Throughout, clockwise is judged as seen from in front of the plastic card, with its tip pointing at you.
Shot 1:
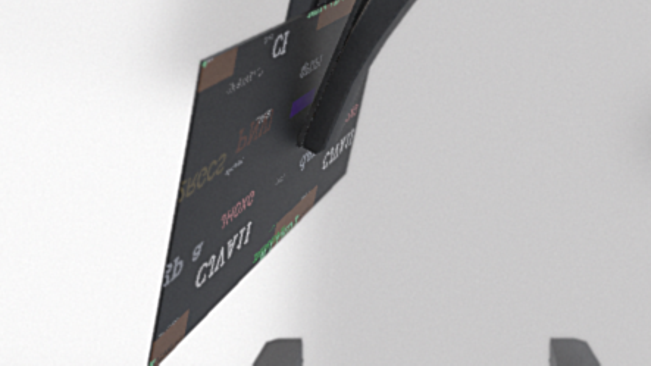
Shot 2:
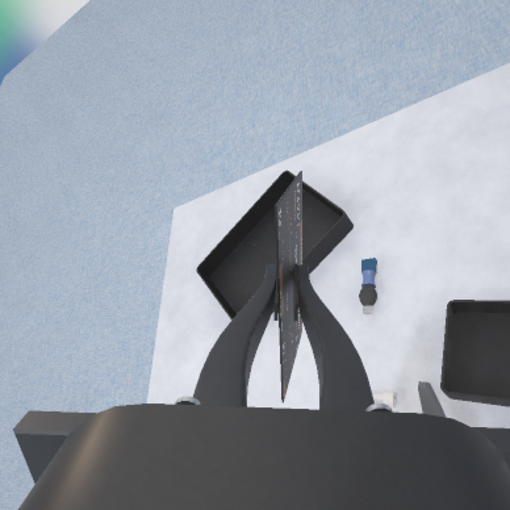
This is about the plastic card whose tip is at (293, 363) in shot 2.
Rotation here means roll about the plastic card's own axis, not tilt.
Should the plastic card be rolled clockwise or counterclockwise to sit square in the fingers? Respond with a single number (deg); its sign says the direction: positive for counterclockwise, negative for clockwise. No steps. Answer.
-10
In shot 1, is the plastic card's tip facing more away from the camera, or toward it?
Toward
